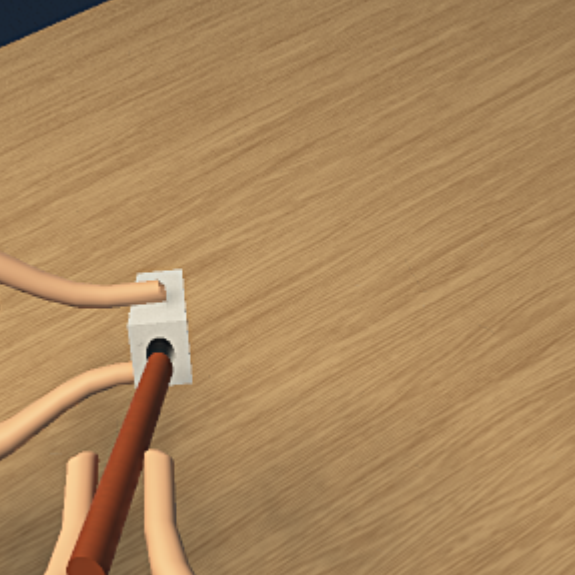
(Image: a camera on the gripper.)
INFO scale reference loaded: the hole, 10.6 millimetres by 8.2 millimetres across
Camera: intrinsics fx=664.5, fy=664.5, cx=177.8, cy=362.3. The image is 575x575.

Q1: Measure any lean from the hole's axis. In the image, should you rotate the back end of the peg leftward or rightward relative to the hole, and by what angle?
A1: Rightward, 10°
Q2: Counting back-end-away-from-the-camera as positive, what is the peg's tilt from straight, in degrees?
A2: 11 degrees
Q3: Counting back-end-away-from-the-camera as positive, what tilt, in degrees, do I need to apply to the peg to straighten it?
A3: -11 degrees
